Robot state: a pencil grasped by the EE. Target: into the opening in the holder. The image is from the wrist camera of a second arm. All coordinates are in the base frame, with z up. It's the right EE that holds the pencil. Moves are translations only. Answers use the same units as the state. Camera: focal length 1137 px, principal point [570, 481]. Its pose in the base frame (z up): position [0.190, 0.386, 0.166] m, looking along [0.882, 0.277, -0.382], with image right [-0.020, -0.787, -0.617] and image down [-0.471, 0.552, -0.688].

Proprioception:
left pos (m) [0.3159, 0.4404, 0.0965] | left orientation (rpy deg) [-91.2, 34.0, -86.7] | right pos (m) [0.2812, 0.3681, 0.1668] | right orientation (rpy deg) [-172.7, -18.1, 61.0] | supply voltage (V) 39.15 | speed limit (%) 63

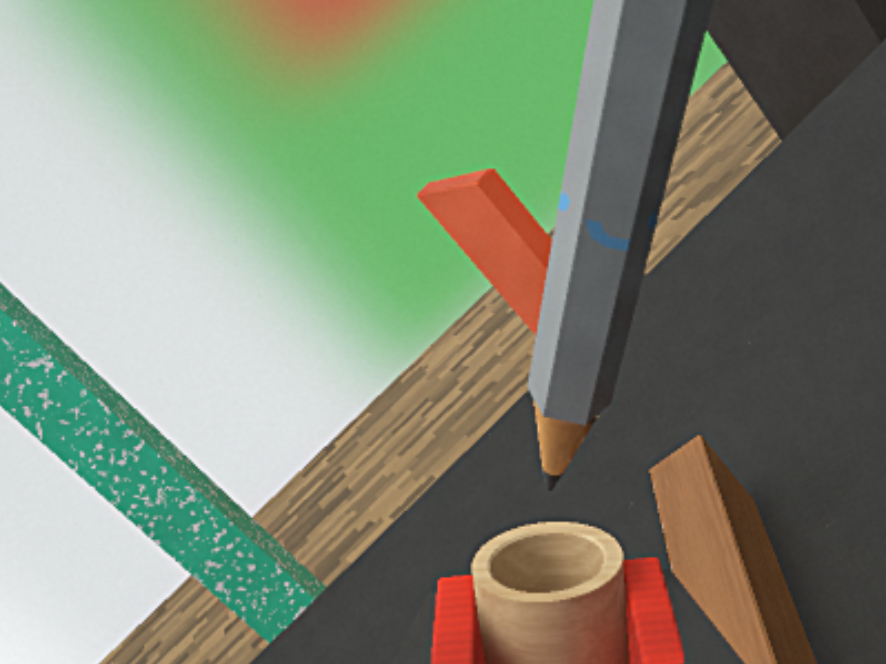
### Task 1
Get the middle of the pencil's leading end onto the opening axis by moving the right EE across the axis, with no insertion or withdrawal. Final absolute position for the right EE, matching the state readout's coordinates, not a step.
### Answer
[0.2799, 0.3690, 0.1674]
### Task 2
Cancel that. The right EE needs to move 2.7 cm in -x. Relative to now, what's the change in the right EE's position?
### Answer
[-0.0270, 0.0000, 0.0000]
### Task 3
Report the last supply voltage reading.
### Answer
39.15 V
